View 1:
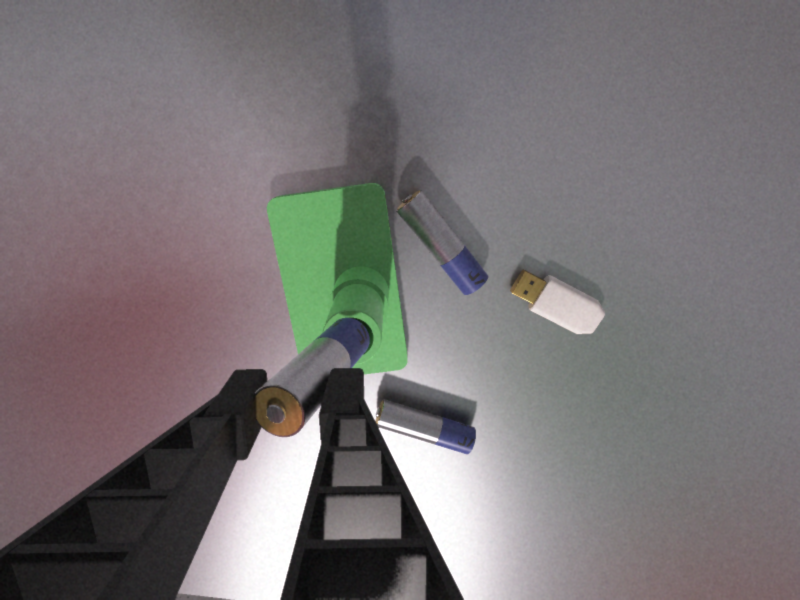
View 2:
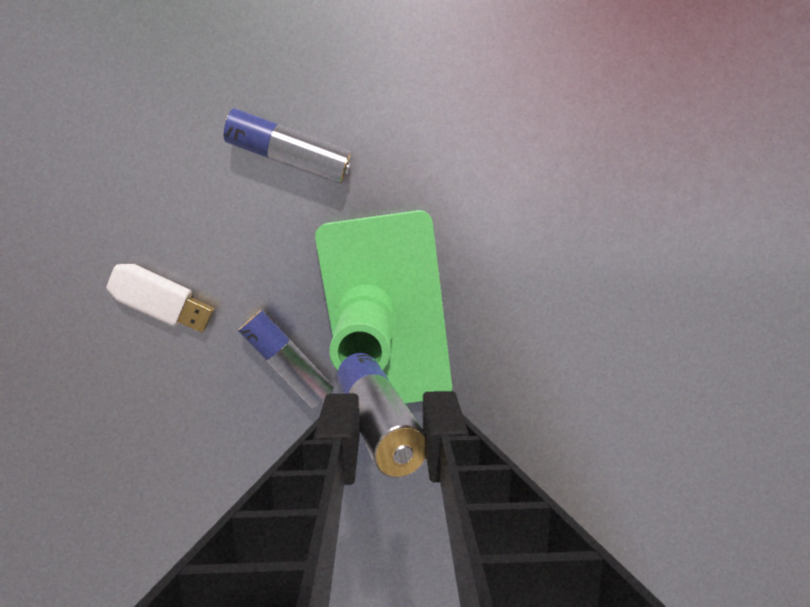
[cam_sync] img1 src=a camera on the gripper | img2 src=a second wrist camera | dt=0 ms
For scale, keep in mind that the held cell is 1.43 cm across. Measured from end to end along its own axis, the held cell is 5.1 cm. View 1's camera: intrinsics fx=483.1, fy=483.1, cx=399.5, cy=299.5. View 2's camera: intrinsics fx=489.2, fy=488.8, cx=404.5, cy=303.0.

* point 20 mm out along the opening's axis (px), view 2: [356, 374]
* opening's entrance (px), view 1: [351, 337]
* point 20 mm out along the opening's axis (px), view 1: [346, 362]
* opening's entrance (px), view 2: [359, 352]
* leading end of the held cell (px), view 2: [358, 372]
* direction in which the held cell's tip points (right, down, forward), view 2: [-0.30, -0.25, 0.92]

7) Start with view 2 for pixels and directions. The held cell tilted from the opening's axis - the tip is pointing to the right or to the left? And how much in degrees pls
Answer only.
left, 15 degrees

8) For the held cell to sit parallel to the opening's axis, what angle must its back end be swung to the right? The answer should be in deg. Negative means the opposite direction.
-15
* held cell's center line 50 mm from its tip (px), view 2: [402, 452]
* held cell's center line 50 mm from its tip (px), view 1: [277, 412]
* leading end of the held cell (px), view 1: [349, 337]

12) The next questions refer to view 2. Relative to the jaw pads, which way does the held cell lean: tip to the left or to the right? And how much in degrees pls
left, 15 degrees
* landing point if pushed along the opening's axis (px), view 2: [359, 362]

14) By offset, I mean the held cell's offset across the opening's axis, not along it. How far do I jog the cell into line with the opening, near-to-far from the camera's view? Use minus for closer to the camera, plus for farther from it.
-4 mm

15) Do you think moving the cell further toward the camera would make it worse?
No
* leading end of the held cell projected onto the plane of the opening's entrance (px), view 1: [351, 327]
